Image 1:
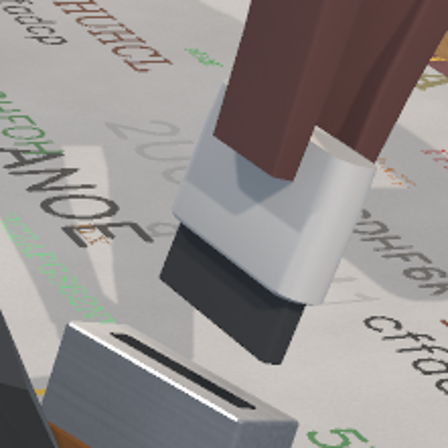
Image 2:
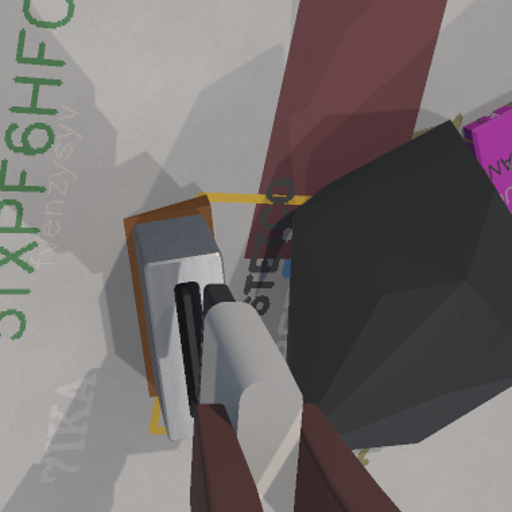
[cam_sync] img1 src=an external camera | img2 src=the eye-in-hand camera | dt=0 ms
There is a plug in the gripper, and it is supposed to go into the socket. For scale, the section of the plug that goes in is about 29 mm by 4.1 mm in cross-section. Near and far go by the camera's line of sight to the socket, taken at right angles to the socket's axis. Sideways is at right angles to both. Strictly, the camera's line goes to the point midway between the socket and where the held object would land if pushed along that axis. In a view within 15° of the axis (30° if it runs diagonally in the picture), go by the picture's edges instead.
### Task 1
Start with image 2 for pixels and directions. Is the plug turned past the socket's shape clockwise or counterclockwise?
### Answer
clockwise

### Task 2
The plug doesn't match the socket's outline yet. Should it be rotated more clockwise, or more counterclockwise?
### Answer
It should be rotated more counterclockwise.

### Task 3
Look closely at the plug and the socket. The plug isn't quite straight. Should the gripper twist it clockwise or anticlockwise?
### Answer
anticlockwise

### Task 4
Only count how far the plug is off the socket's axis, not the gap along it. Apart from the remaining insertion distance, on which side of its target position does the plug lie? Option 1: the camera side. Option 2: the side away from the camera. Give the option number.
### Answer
1

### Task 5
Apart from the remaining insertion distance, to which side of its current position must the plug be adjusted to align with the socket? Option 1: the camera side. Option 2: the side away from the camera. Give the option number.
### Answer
2

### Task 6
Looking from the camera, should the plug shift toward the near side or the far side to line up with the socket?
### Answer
Far side

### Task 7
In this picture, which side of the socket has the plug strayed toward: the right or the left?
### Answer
It has strayed toward the right.

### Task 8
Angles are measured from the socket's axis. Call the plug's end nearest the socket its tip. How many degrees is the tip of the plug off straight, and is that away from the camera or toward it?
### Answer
5°, away from the camera

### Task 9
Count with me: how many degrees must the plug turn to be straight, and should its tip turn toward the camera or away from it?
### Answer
5 degrees, toward the camera.

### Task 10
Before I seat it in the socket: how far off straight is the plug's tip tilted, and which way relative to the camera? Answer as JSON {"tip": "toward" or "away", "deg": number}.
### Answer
{"tip": "away", "deg": 5}
